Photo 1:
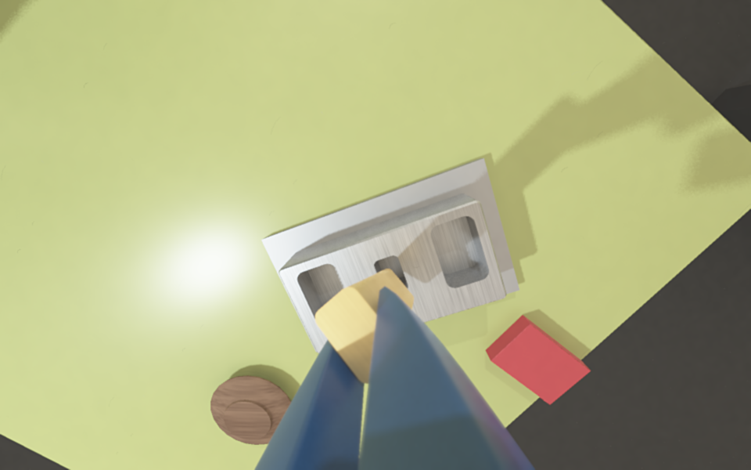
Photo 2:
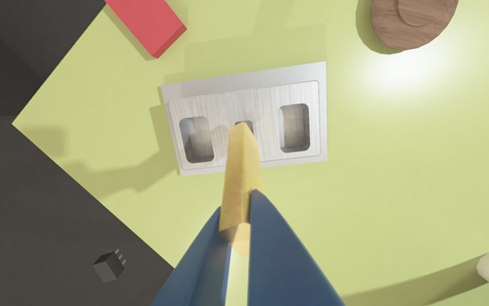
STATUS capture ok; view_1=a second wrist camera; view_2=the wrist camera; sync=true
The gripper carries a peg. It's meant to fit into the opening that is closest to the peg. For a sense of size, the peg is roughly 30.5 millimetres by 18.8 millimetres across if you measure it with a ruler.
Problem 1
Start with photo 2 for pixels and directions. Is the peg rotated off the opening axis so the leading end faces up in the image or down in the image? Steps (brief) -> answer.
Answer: Leading end at [243, 136]
50 mm back along its center line: [244, 167]
If it were straight, that would be at [241, 148]
The difference has a component of 20.1 px down in the image
At about 1.2 px/mm, that's 20.1 / 1.2 = 16.8 mm
Its tail end leans asin(16.8 / 50) = 20° that way, so its leading end points up in the image
Answer: Up

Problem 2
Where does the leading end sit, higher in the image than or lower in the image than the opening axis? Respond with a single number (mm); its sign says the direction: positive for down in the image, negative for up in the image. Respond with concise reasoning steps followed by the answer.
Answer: Leading end at [243, 136], opening at [244, 134]
Gap along the axis ≈ 22.6 mm
Pushed straight in, it lands at [244, 132]
Its miss has a component of 1.9 px up in the image
Scale that way ≈ 0.87 px/mm
Offset = 1.9 / 0.87 = 2.2 mm
Answer: -2.2

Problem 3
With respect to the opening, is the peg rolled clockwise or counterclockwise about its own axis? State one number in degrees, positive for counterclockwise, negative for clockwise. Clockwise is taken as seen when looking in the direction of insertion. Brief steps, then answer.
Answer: Across its leading end, its midline runs from [236, 140] to [251, 132]
Matched to the opening, that would run from [234, 137] to [252, 135]
So it's rolled about 22° counterclockwise
Answer: 22

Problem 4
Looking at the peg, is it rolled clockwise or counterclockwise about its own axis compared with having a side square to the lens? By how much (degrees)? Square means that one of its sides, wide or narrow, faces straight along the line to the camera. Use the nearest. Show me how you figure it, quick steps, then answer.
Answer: Across its leading end, its midline runs from [236, 140] to [251, 132]
Square to the camera, that would run from [234, 136] to [253, 136]
So it's rolled about 29° counterclockwise
Answer: 29° counterclockwise

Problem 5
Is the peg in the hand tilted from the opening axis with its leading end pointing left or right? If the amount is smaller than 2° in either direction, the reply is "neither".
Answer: Left

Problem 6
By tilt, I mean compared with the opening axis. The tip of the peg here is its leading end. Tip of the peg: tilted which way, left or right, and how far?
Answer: 3° to the left

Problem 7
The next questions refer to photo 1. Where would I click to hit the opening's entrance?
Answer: [391, 275]

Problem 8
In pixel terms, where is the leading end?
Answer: [392, 291]

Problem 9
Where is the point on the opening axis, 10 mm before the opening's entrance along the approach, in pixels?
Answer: [391, 281]

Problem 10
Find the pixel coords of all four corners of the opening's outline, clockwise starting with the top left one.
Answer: [372, 262], [396, 253], [409, 289], [386, 297]

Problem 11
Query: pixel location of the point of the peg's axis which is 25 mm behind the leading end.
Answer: [388, 296]

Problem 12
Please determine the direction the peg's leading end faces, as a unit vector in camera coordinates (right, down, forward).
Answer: [0.16, 0.05, 0.99]

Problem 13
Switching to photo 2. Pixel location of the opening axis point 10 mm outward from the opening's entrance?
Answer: [244, 136]

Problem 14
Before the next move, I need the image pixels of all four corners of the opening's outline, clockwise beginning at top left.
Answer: [234, 122], [251, 119], [255, 147], [237, 149]

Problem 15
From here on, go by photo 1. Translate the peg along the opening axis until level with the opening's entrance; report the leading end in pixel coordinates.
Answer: [391, 278]

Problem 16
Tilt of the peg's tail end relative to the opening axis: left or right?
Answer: Left
